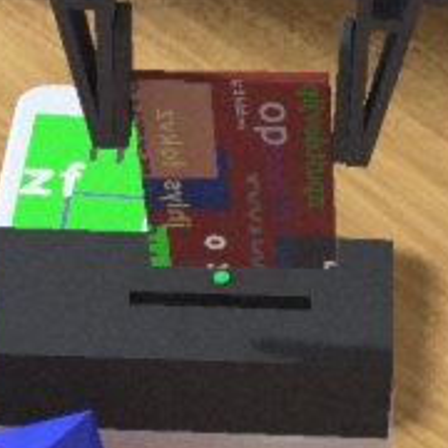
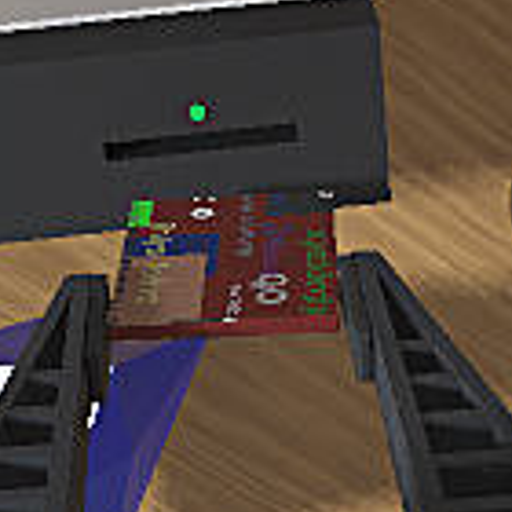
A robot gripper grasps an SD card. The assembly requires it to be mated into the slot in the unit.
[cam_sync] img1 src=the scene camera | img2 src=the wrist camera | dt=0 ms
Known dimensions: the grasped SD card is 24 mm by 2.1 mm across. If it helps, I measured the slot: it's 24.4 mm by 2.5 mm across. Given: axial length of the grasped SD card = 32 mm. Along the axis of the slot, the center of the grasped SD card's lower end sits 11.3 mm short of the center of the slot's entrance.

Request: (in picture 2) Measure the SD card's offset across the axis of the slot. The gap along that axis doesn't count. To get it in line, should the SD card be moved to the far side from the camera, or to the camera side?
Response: To the camera side, 3.6 mm.
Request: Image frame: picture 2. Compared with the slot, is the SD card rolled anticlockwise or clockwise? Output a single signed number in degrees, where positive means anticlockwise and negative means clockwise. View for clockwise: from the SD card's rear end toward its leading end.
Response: -2.0
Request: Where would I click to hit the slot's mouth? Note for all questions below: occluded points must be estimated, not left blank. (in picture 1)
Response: [220, 300]
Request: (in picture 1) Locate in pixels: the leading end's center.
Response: [244, 262]
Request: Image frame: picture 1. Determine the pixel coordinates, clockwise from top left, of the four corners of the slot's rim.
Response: [130, 290], [311, 296], [310, 310], [128, 304]
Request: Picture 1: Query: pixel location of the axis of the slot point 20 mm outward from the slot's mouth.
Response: [219, 192]
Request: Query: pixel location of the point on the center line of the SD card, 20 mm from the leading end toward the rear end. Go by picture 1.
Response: [235, 149]
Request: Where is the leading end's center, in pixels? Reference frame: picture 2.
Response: [233, 203]
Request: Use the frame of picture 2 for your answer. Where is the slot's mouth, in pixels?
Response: [201, 142]
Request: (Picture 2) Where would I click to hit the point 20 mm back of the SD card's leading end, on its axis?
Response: [227, 277]
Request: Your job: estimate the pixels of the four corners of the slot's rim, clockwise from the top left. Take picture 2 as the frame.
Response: [103, 143], [297, 122], [298, 141], [105, 161]
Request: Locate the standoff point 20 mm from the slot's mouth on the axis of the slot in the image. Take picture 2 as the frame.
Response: [202, 206]
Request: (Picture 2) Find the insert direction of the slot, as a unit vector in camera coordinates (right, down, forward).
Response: [-0.02, -0.47, 0.88]
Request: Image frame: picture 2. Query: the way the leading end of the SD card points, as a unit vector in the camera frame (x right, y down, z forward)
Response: [0.03, -0.47, 0.88]
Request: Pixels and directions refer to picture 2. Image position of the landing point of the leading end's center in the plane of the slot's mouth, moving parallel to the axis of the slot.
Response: [231, 167]
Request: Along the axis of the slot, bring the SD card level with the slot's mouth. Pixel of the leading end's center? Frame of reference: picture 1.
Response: [244, 322]
